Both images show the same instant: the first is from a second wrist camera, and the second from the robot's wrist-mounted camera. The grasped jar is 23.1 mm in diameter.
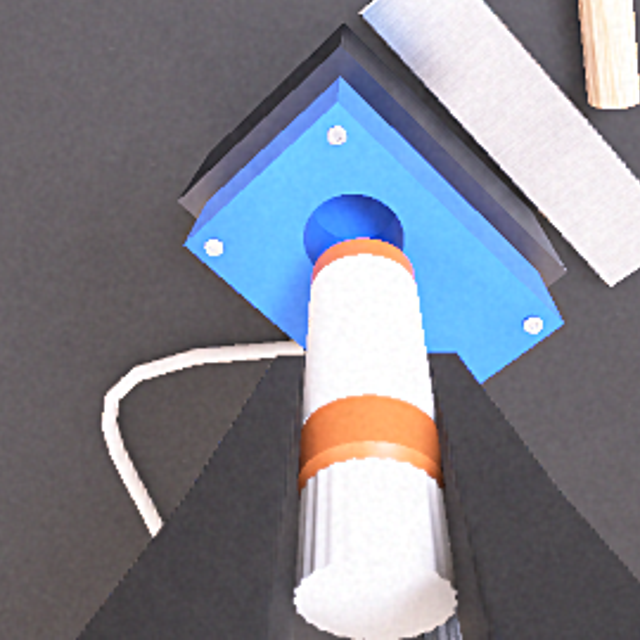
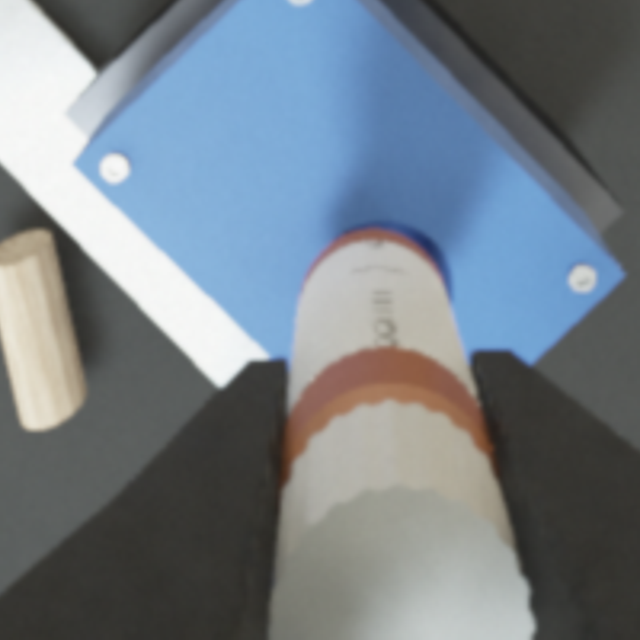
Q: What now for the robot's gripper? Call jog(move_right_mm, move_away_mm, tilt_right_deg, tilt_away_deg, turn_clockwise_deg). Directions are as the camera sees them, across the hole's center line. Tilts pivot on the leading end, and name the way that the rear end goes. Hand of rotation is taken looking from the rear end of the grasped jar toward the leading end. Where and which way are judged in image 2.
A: jog(1.7, 3.6, 0, 10, 0)
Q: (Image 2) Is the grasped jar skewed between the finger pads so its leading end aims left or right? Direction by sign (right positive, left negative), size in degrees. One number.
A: 0
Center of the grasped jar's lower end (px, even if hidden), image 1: (362, 271)
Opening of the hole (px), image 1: (353, 239)
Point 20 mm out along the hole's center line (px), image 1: (352, 293)
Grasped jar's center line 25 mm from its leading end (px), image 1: (366, 370)
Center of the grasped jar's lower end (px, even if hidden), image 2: (372, 300)
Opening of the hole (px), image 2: (381, 290)
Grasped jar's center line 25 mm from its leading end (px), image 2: (380, 390)
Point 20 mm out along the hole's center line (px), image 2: (392, 377)
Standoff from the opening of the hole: 7.7 mm
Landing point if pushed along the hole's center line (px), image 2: (369, 271)
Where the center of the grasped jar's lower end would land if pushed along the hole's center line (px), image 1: (362, 252)
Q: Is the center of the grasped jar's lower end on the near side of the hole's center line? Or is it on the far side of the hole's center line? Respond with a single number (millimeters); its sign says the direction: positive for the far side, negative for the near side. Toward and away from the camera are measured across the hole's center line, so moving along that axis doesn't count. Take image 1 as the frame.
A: 3.4
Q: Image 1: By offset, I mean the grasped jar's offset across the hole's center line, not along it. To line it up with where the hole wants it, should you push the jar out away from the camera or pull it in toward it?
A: Pull in
